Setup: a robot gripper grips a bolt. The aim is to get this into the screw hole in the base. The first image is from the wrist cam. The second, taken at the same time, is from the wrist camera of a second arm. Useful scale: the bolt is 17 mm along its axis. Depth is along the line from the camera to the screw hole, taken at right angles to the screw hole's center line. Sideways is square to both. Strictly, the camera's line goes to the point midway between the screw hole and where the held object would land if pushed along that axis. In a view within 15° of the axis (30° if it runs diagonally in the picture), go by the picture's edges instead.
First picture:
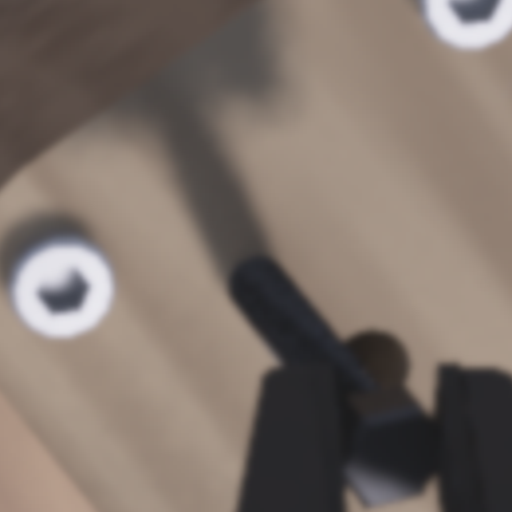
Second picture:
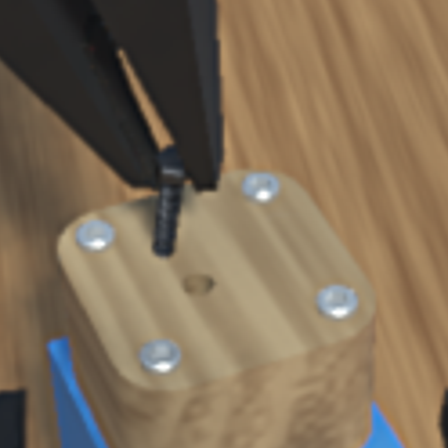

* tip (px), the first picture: [254, 281]
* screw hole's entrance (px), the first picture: [369, 368]
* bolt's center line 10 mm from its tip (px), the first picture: [334, 382]
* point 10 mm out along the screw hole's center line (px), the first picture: [419, 459]
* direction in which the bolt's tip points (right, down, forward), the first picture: [-0.29, -0.42, 0.86]
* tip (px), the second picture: [163, 250]
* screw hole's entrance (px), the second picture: [198, 284]
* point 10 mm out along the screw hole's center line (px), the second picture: [194, 224]
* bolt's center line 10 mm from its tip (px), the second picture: [170, 197]
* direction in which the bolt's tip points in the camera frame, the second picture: [-0.03, 0.64, 0.77]
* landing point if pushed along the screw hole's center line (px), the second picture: [163, 252]
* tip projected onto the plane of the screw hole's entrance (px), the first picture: [253, 278]
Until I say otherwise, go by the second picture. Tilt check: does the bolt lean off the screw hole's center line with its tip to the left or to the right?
left
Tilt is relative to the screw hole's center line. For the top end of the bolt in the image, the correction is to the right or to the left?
left
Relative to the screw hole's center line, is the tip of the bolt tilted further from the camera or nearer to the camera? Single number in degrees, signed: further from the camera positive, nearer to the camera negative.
7
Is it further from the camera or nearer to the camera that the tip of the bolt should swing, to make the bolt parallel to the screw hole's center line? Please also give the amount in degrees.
7° nearer
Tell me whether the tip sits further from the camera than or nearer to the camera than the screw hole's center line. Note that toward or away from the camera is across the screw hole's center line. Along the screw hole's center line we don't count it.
further
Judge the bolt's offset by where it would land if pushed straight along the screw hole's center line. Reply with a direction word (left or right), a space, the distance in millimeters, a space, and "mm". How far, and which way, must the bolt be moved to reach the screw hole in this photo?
right 4.1 mm
